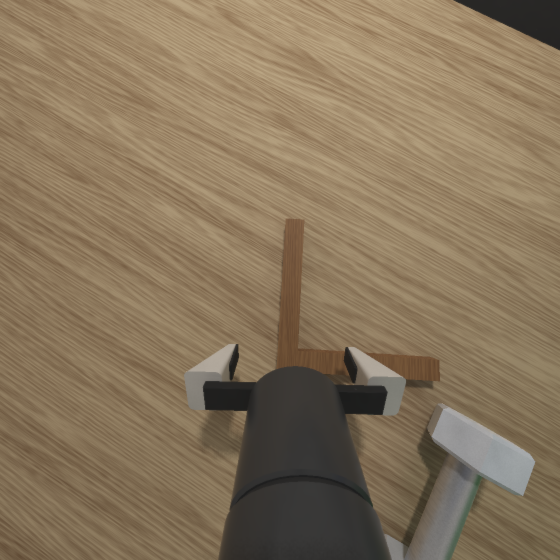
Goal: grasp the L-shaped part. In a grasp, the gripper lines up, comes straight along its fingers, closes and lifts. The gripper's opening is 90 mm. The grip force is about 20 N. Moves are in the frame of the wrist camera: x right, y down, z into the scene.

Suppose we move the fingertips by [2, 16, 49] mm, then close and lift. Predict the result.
A finger hits the L-shaped part on the way in.

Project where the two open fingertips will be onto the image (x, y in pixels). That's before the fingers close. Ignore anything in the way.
[249, 350] and [332, 352]

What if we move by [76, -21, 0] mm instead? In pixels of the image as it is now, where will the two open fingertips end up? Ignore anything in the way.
[328, 326] and [434, 328]

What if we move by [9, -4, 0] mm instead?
[249, 346] and [354, 349]
